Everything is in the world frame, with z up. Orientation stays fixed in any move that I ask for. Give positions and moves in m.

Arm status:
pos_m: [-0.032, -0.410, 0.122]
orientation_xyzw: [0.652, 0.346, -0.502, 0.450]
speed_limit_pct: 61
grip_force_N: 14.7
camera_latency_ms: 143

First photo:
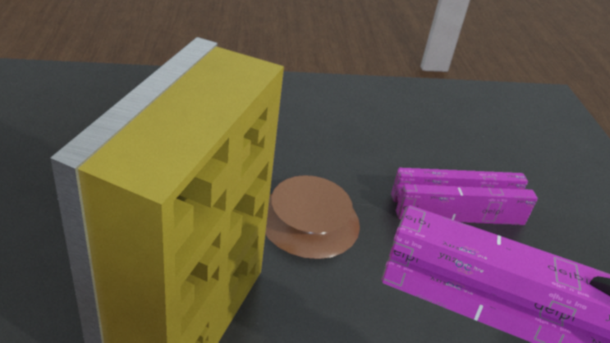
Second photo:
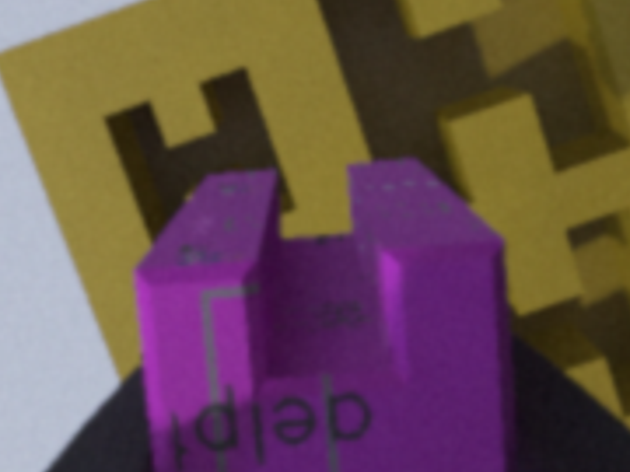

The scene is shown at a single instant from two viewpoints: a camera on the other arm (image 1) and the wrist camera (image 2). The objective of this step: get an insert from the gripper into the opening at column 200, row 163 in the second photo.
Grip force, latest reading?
14.7 N
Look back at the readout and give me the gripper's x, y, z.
[-0.032, -0.410, 0.122]
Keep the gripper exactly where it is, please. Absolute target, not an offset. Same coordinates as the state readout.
[-0.032, -0.410, 0.122]
